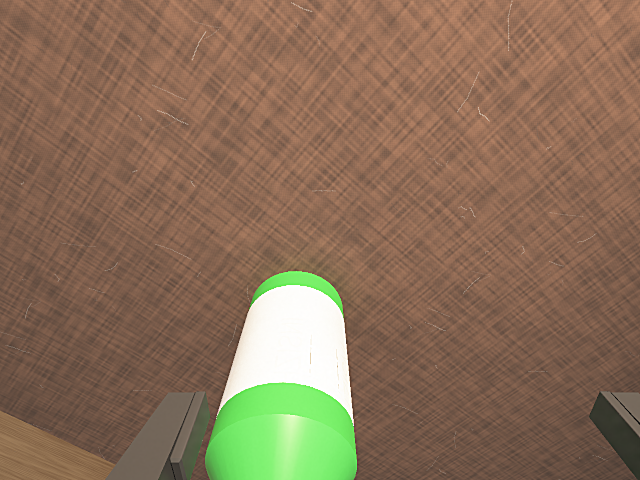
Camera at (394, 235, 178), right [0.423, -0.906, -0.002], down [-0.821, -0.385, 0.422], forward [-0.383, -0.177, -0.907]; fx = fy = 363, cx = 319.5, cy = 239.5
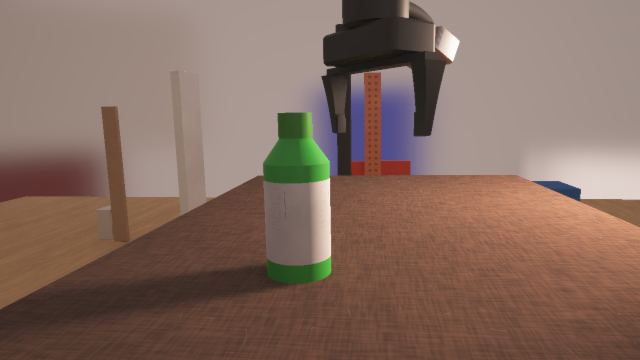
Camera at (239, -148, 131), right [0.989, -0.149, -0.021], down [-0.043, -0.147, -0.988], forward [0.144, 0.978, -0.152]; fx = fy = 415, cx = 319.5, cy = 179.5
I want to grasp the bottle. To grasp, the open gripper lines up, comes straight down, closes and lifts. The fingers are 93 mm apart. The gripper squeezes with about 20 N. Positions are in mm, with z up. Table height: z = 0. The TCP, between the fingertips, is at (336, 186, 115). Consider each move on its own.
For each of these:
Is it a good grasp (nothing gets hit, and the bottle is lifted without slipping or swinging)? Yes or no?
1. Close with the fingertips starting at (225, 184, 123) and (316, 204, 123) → Yes
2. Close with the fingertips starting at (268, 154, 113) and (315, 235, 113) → No
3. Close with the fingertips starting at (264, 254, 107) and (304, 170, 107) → No
